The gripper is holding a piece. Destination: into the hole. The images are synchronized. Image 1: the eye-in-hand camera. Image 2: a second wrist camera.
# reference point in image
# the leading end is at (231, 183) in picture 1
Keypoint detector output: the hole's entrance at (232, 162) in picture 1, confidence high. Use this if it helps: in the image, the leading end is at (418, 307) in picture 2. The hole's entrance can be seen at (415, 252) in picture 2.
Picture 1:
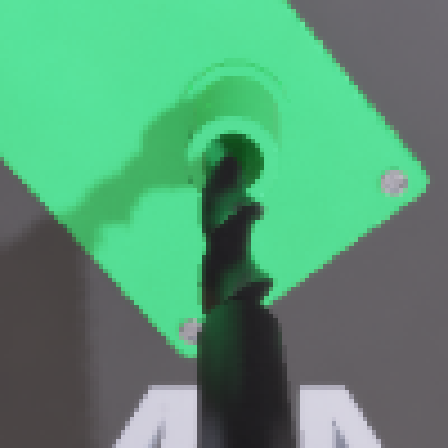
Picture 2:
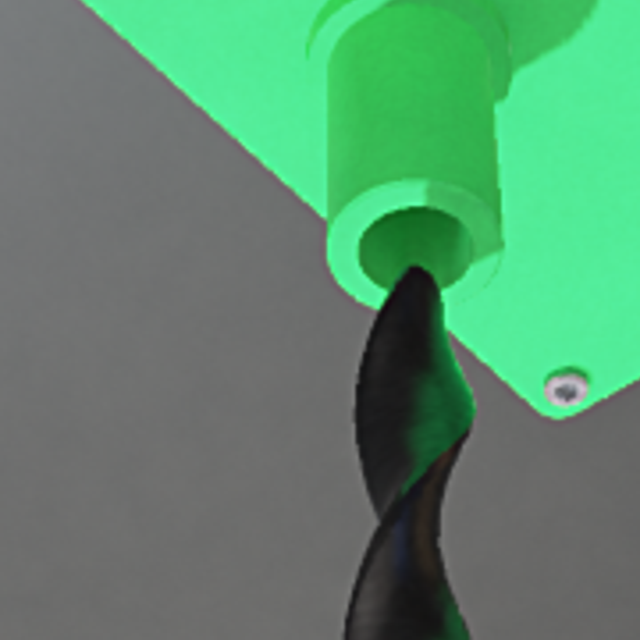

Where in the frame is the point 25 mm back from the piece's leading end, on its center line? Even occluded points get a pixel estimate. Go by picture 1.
(234, 245)
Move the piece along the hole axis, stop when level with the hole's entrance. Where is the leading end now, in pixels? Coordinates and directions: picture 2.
(415, 246)
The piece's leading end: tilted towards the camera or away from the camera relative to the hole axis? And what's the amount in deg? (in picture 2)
0 degrees
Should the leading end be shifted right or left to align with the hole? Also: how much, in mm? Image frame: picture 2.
0 mm
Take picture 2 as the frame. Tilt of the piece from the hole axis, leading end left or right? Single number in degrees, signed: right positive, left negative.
3
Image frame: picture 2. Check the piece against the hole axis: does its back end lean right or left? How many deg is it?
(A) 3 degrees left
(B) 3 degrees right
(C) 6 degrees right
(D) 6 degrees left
A
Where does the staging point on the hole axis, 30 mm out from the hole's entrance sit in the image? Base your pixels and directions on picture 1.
(227, 235)
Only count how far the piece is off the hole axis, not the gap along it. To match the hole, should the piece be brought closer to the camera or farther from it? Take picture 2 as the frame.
Farther
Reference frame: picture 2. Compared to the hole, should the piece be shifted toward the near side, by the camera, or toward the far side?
Toward the far side, 1 mm.
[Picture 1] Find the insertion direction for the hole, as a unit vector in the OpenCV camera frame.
[0.01, -0.27, 0.96]
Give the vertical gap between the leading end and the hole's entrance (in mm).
8
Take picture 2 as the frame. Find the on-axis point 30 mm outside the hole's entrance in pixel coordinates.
(425, 508)
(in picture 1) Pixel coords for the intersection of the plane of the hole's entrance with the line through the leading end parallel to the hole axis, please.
(232, 166)
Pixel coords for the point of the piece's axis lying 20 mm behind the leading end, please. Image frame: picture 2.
(413, 482)
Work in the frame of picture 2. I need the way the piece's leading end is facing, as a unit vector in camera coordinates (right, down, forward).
[0.03, -0.83, 0.56]
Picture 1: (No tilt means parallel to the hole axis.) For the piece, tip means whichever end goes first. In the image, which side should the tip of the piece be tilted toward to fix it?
Right
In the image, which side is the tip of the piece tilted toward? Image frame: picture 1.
Left
